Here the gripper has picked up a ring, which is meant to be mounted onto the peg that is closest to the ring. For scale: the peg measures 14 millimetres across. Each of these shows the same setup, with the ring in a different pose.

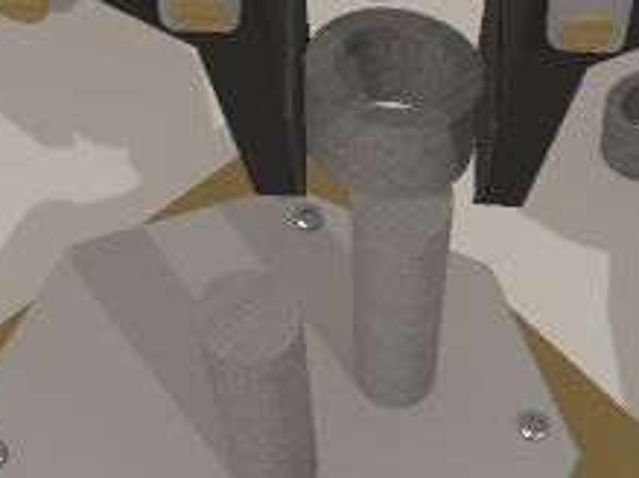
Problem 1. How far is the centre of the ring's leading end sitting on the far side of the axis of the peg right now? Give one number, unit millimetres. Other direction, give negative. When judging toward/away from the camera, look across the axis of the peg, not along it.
1
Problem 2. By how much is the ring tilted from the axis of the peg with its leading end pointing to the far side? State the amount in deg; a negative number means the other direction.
-8
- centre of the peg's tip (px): (402, 198)
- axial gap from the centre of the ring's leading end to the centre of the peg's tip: 9 mm

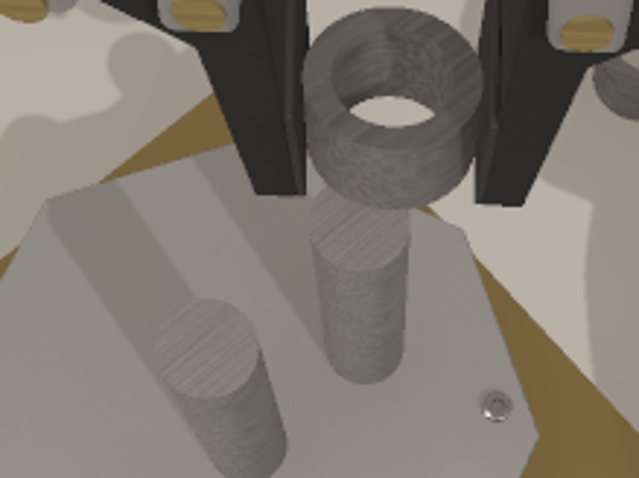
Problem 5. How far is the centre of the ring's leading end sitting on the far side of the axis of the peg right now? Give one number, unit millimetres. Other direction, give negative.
4
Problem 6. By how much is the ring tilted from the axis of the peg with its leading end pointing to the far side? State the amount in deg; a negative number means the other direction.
-11
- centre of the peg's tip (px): (359, 222)
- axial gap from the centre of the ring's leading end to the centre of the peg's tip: 12 mm

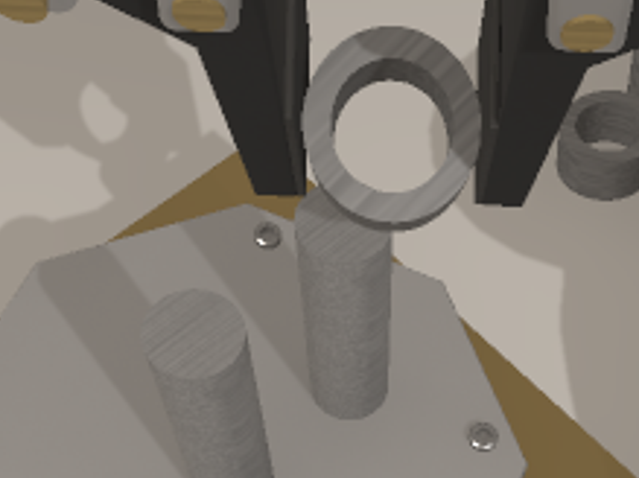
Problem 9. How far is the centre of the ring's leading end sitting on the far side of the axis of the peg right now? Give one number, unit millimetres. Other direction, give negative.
0
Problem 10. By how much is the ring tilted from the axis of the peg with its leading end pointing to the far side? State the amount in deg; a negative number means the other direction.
33
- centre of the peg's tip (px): (343, 220)
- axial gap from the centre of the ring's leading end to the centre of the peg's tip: 14 mm

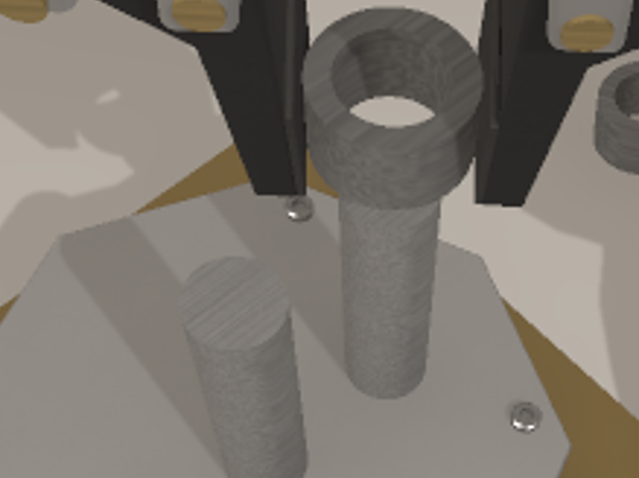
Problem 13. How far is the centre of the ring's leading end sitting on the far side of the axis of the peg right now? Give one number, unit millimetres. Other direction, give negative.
0
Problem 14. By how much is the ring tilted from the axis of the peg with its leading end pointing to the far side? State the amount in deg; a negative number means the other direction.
0
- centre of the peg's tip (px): (390, 185)
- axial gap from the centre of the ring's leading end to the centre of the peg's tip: 7 mm
